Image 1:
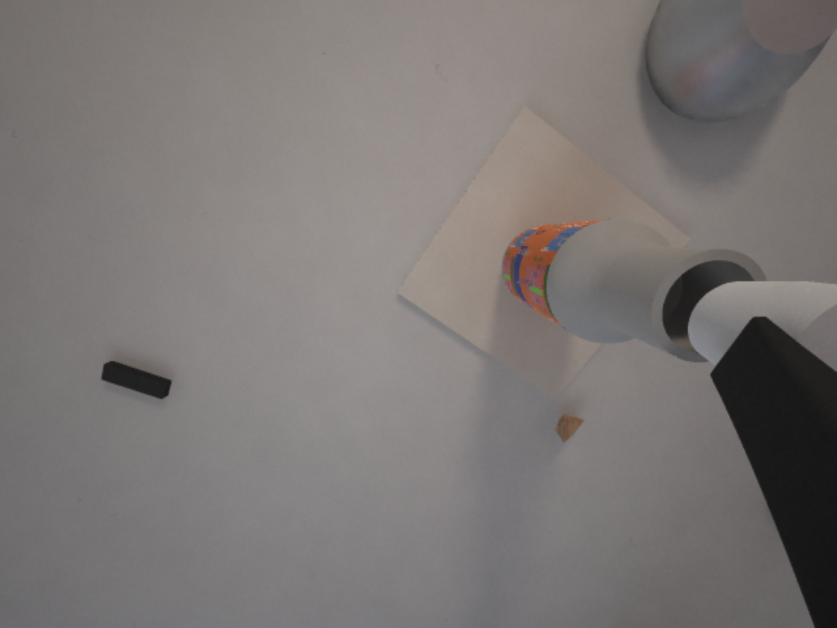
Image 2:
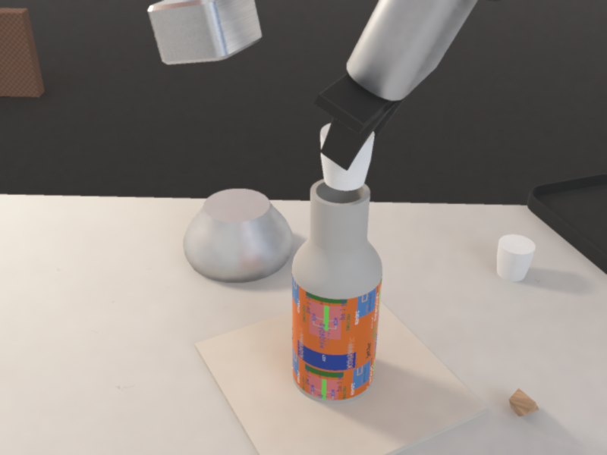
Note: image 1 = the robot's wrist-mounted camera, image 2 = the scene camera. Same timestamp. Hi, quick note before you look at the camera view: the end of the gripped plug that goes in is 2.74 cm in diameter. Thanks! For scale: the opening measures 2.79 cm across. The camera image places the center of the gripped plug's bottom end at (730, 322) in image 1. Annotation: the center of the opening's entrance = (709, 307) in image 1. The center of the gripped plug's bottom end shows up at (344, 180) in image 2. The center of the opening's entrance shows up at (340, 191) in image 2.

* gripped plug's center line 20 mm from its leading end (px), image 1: (808, 347)
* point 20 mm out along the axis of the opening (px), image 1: (778, 324)
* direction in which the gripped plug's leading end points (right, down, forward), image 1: [0.02, -0.25, 0.97]
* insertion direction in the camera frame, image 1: [0.00, -0.22, 0.98]
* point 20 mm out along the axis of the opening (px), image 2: (341, 159)
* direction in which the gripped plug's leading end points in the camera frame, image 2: [-0.03, 0.83, 0.56]
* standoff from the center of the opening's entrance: 8 mm
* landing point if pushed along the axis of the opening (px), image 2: (343, 192)
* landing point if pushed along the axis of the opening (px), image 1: (707, 315)

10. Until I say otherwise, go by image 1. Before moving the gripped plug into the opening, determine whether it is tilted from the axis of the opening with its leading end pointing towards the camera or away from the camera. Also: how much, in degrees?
away, 0.6 deg

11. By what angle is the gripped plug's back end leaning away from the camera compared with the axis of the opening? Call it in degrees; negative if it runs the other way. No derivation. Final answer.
-0.6

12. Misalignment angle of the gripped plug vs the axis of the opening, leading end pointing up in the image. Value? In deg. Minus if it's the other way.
2.0

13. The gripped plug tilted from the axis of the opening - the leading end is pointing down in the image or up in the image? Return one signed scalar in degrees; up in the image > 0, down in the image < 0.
2.0

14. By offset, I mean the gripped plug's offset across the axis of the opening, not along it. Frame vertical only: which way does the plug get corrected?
Toward the top
